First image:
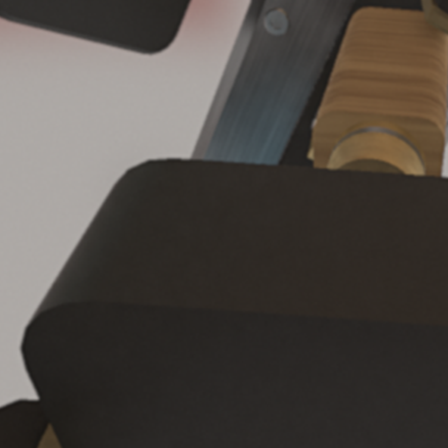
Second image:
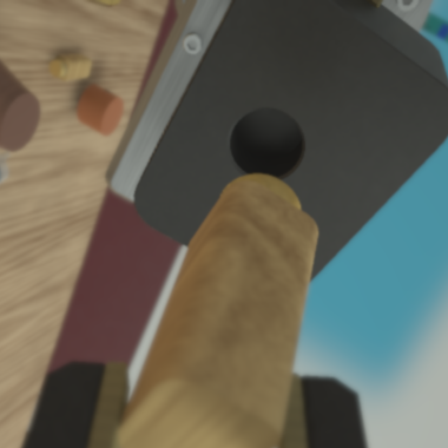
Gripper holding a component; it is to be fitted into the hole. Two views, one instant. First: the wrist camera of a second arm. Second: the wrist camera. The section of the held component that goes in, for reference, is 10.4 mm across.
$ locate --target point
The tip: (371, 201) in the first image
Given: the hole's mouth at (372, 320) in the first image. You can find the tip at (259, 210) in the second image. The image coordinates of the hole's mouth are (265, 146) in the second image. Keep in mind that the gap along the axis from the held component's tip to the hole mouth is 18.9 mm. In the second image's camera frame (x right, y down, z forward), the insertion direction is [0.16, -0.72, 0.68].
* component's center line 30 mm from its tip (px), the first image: (395, 69)
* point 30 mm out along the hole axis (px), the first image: (391, 147)
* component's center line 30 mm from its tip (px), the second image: (206, 395)
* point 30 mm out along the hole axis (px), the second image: (240, 272)
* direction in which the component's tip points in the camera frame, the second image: [0.21, -0.71, 0.67]
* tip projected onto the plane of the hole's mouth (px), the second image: (272, 140)
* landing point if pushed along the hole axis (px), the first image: (355, 322)
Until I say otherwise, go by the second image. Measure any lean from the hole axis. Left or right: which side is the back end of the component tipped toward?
Left
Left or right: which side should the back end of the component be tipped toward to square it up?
Right
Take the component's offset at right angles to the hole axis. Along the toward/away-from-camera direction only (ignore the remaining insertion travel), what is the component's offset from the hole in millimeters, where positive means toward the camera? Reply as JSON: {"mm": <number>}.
{"mm": 1.2}
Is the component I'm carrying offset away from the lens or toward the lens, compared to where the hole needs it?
It's offset toward the lens.
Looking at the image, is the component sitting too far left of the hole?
No
